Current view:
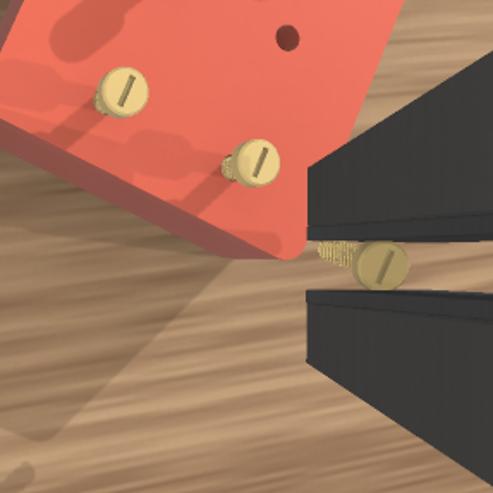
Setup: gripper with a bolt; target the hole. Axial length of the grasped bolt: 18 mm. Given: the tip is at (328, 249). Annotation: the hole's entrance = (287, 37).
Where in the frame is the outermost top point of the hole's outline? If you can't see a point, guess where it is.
(285, 24)
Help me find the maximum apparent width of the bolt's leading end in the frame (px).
24 px
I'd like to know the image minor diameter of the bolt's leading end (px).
23 px
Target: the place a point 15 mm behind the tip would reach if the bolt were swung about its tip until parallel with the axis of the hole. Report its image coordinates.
(402, 248)
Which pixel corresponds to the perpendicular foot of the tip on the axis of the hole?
(301, 31)
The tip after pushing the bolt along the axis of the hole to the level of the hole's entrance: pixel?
(314, 249)
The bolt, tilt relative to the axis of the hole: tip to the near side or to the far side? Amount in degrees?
Far side, 14.3°
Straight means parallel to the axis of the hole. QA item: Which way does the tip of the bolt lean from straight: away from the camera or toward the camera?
The tip leans 14.3° away from the camera.
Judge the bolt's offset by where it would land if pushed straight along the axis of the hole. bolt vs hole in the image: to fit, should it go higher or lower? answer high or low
high
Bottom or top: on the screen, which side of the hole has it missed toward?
bottom
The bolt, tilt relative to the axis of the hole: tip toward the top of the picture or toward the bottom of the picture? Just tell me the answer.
Up
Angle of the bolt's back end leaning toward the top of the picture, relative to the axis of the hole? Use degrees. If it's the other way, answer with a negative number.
-3.2
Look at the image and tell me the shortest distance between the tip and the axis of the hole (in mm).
27.7 mm
